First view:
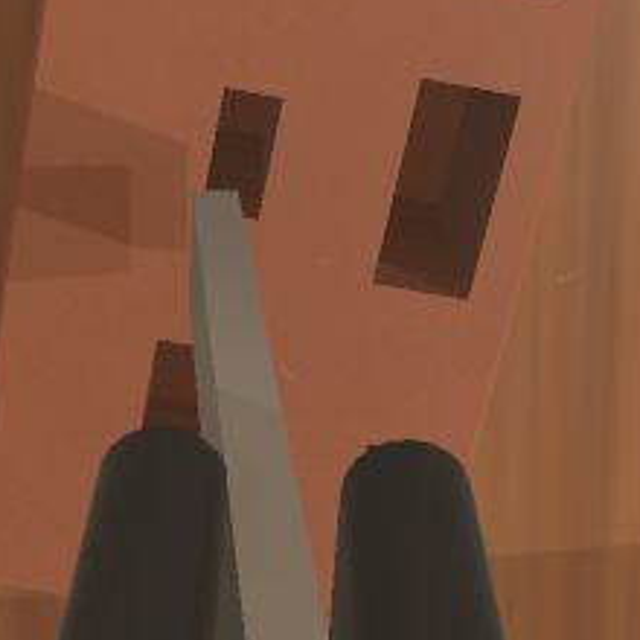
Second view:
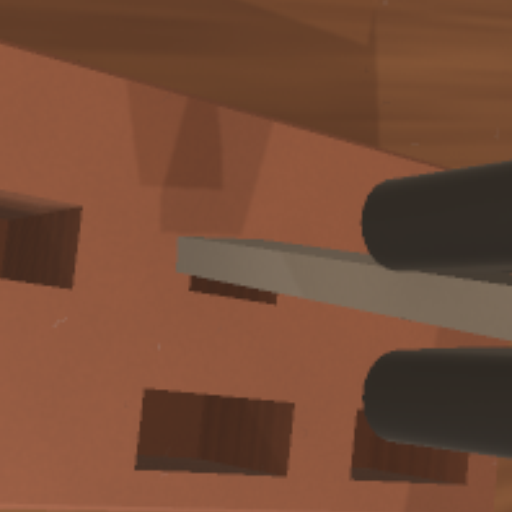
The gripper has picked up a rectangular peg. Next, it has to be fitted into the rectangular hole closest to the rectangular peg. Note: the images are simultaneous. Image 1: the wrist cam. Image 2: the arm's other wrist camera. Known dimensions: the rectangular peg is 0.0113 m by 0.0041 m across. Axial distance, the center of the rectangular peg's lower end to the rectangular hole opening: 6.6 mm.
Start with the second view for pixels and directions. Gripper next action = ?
Swing the rectangular peg's tail end 7° toward the top of the picture, pivoting on its tip. Twist it 8° clockwise, as seen from its tail end. Shift the rectangular peg 2.7 mm toward the bottom of the picture and 6.2 mm further from the camera. Then guide it straight in.
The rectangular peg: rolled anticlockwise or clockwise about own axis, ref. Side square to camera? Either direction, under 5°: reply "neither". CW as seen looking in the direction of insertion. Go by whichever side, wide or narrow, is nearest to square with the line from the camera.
anticlockwise
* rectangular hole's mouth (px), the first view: [241, 154]
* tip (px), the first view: [212, 244]
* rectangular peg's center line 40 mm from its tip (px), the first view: [254, 538]
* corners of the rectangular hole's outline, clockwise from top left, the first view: [224, 87], [283, 98], [258, 220], [201, 210]
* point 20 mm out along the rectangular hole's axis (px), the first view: [232, 246]
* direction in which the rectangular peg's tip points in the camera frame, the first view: [-0.10, -0.31, 0.94]
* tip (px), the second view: [218, 255]
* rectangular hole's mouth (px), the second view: [236, 275]
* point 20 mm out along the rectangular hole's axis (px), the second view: [328, 270]
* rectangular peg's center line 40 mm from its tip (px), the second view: [437, 291]
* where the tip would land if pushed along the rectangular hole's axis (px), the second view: [191, 257]
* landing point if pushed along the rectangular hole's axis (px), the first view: [216, 214]
